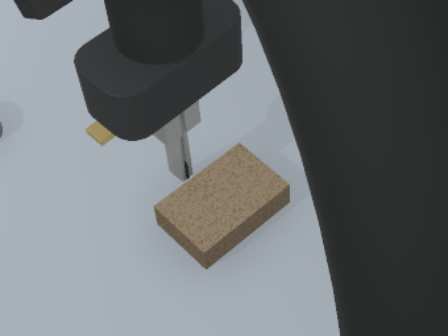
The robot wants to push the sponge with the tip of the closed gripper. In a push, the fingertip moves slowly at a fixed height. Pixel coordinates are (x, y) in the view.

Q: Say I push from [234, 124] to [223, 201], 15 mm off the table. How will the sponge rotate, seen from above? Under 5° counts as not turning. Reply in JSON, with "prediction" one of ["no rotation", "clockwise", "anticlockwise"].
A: {"prediction": "clockwise"}
